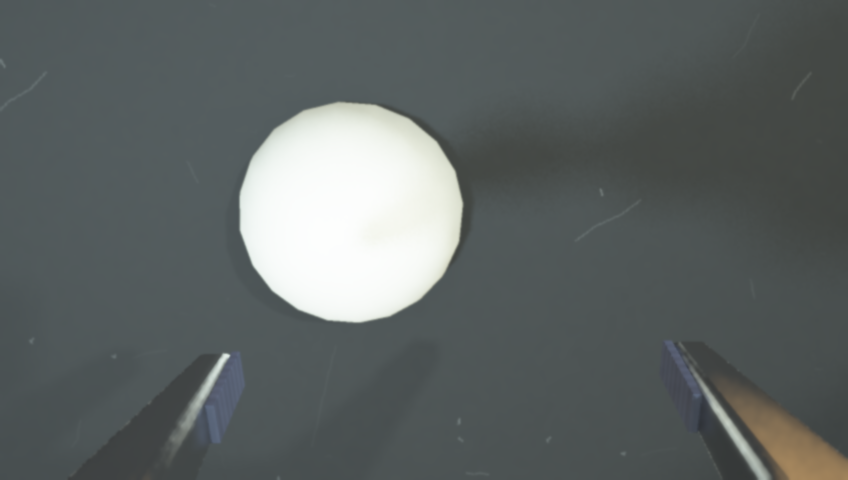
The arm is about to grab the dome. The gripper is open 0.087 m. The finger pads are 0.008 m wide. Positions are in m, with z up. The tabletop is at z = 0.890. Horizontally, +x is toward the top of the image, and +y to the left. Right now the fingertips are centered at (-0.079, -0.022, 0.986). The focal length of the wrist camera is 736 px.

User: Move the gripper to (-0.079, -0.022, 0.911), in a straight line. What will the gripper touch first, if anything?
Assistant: The dome
